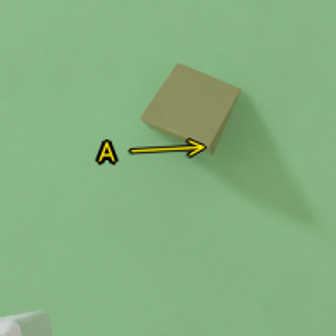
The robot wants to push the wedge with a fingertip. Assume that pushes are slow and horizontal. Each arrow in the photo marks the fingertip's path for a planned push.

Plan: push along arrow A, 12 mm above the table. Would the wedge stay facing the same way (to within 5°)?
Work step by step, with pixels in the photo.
The push goes from [131, 151] to [203, 147].
In the photo, it goes mostly right.
The center of mass is at [189, 114].
The push's line passes below the center of mass.
Pushing right, below the center of mass, turns it counterclockwise.
Answer: No
